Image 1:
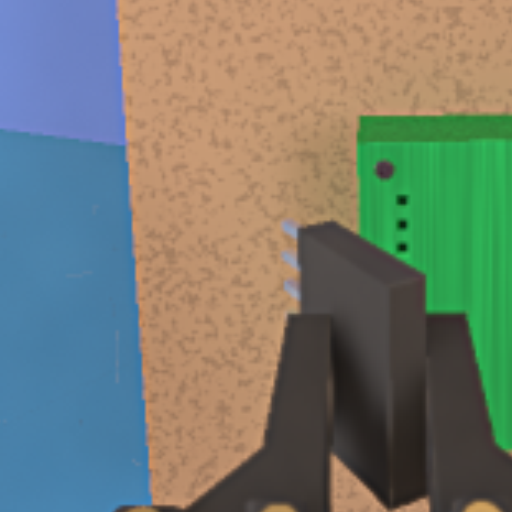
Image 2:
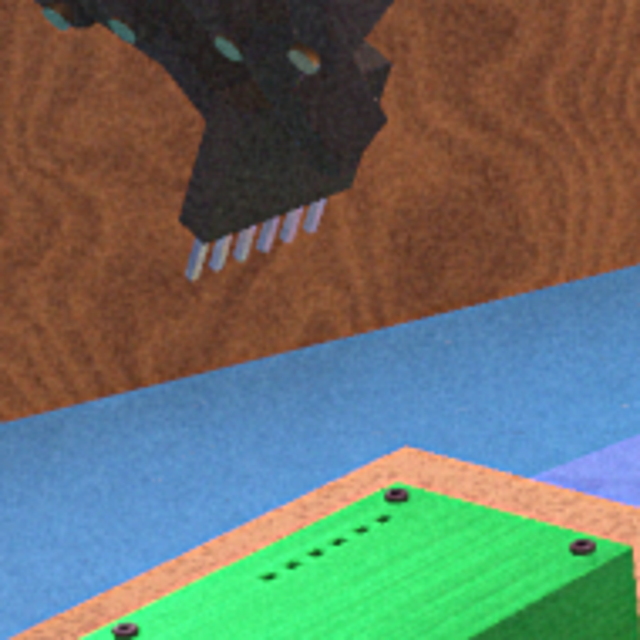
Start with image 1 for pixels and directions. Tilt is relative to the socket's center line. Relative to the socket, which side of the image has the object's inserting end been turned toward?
Left
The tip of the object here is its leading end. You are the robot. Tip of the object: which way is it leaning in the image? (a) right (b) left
b
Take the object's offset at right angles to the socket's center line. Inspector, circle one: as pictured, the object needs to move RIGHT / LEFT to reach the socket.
Right
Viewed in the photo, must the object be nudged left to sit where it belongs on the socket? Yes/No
No
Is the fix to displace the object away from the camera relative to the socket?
Yes
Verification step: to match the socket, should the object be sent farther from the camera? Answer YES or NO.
YES
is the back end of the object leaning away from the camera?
no
